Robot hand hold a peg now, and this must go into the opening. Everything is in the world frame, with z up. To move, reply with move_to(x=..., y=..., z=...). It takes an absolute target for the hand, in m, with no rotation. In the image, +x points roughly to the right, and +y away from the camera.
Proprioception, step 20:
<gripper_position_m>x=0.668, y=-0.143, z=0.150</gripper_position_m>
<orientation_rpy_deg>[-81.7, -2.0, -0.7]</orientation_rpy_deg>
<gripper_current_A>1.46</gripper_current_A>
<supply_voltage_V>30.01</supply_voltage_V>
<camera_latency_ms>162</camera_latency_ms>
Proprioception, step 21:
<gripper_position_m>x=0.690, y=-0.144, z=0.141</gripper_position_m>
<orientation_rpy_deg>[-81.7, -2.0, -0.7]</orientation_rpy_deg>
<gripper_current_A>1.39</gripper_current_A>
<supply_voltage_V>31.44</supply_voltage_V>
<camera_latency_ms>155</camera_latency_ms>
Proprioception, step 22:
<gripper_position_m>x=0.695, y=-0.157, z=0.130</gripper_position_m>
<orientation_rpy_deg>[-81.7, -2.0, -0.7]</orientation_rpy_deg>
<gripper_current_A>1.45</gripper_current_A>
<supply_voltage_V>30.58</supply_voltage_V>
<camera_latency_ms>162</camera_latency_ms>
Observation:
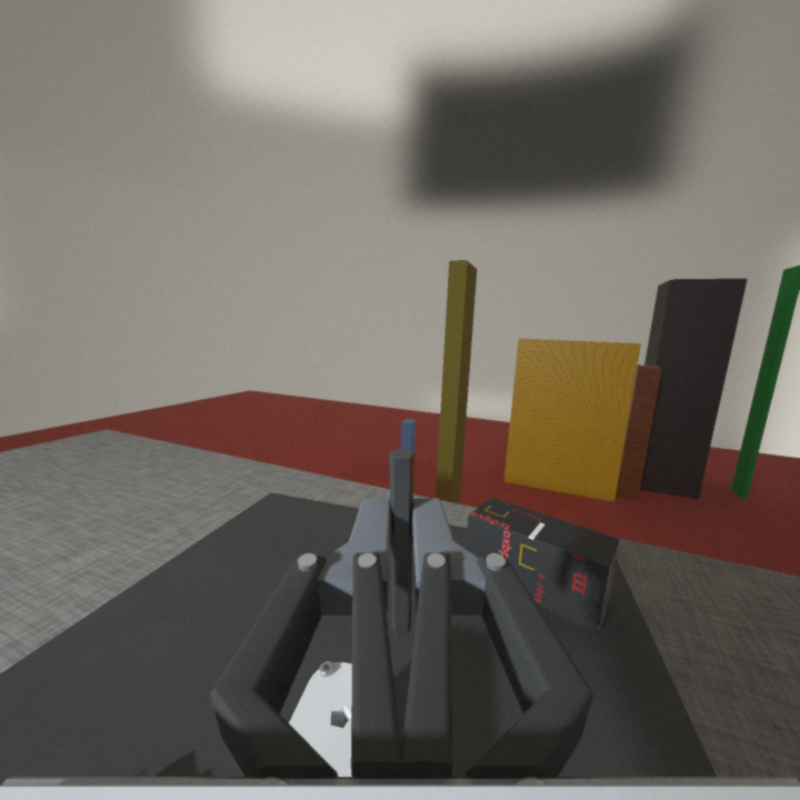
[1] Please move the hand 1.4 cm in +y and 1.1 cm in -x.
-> move_to(x=0.684, y=-0.143, z=0.130)
